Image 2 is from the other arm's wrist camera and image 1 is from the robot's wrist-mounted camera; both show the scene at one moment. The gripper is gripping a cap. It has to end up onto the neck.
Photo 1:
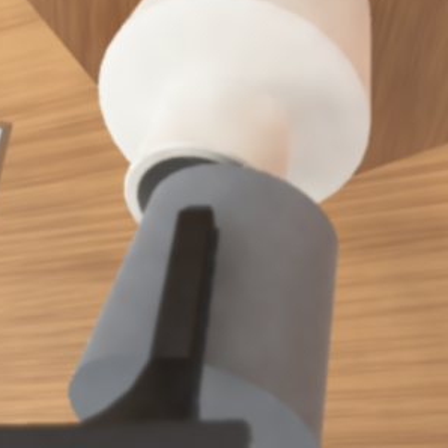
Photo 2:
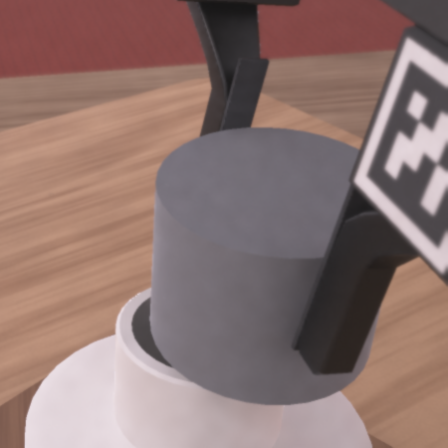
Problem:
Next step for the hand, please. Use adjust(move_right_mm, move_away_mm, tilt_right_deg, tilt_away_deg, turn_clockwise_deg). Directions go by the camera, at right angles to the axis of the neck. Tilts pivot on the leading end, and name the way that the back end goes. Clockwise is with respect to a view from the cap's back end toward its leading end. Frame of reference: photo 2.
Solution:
adjust(-8.0, -0.3, 0, 4, 0)
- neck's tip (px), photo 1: (199, 206)
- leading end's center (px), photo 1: (241, 232)
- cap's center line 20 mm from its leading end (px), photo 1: (204, 375)
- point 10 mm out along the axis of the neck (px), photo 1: (180, 264)
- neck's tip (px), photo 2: (203, 327)
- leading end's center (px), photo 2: (257, 326)
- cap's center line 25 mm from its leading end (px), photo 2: (275, 189)
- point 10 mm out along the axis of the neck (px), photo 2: (207, 274)
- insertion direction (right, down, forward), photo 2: [0.03, 0.86, 0.50]
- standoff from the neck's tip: 1.3 mm
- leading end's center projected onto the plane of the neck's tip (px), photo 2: (256, 333)
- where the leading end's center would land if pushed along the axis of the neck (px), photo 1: (243, 225)
